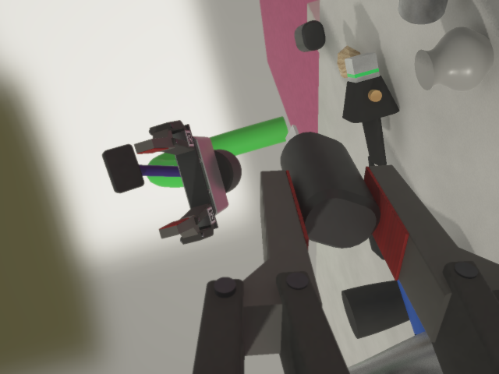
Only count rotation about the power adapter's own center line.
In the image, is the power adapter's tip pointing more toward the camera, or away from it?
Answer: Away
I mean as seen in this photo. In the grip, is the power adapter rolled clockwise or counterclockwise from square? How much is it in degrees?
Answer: 24° clockwise
